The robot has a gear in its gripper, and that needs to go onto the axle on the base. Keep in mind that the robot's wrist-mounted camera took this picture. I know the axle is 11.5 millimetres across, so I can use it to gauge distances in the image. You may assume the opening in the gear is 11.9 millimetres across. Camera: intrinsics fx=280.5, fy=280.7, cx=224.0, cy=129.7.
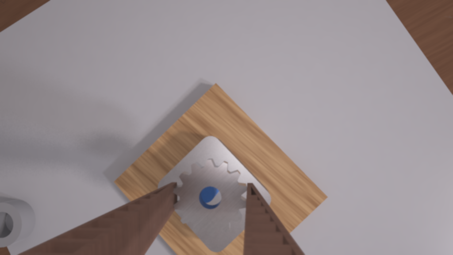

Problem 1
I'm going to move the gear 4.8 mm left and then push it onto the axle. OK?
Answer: Not yet. Tilt the gear's rear end 2° left and 3° up in the image, pivoting on its leading end. Then make that move, and slide it straight on.
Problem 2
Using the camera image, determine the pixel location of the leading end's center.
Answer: [211, 194]
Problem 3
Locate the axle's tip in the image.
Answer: [205, 193]
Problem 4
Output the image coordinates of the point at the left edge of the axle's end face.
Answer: [195, 192]
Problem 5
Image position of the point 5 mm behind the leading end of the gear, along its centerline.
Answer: [210, 196]
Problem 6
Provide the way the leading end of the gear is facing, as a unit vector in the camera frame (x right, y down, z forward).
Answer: [0.05, 0.03, 1.00]
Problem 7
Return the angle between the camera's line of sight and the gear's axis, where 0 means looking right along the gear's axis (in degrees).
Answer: 13
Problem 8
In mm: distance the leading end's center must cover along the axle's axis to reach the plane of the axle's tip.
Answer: Unclear when looking along the axis: probably 0 to 12 mm. A look from the side would settle it.
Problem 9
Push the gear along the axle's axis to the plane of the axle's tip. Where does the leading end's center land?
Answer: [213, 192]
